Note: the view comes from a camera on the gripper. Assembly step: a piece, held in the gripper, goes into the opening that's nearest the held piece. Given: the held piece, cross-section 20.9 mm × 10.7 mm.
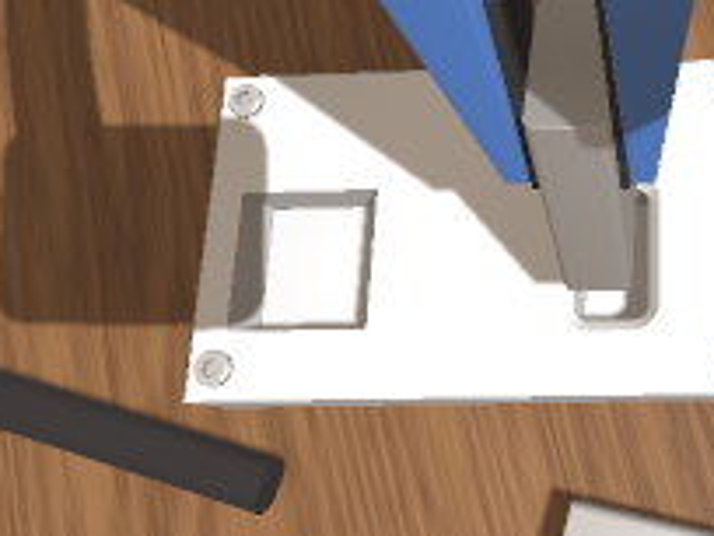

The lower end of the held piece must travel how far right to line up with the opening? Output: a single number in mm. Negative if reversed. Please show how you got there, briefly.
Tip at [601, 233], opening at [610, 251]
Gap along the axis ≈ 12.5 mm
Pushed straight in, it lands at [613, 249]
Its miss has a component of 3.0 px right
Scale that way ≈ 5.68 px/mm
Offset = 3.0 / 5.68 = 0.5 mm
So: -0.5
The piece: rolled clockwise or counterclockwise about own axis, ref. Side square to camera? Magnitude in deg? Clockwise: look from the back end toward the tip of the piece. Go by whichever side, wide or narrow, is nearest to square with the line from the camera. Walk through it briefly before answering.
Across its tip, its midline runs from [568, 233] to [634, 233]
Square to the camera, that would run from [568, 239] to [634, 227]
So it's rolled about 12° clockwise
So: Clockwise, 12 degrees
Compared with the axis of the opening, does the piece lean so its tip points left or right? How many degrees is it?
Left, 4 degrees
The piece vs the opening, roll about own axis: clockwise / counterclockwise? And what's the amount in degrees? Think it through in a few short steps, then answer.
Across its tip, its midline runs from [568, 233] to [634, 233]
Matched to the opening, that would run from [568, 233] to [634, 233]
So it's rolled about 0°
So: 0 degrees
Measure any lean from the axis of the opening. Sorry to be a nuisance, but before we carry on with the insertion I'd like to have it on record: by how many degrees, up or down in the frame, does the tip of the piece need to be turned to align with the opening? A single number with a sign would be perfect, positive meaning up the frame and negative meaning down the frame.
+17°
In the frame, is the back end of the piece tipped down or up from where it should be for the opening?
up
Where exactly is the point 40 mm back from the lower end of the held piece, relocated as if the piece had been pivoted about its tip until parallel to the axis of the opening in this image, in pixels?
[548, 162]
